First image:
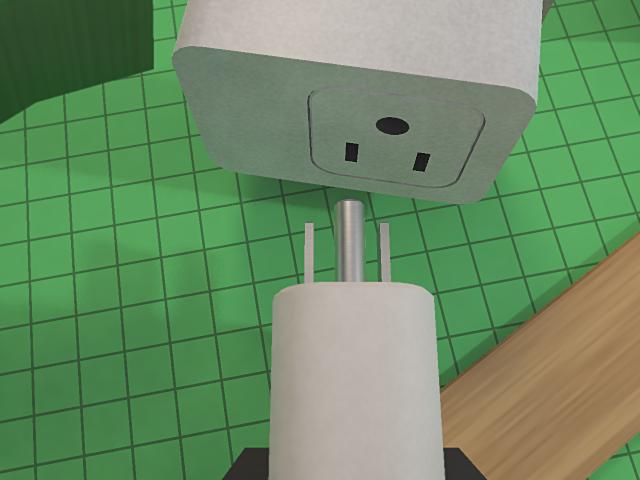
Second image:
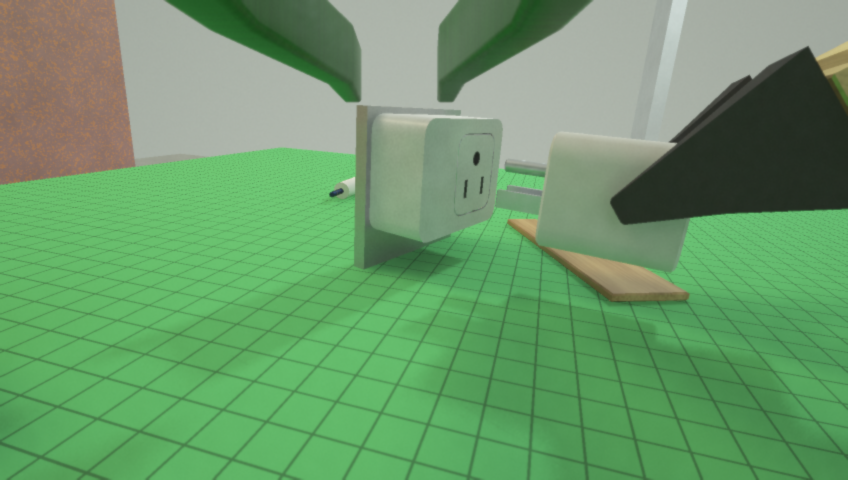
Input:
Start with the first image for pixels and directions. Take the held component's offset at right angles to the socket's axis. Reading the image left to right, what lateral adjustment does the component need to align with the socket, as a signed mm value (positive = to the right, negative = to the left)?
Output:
+5.1 mm

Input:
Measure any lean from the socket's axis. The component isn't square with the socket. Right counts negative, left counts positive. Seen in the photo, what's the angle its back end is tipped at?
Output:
-9.4°
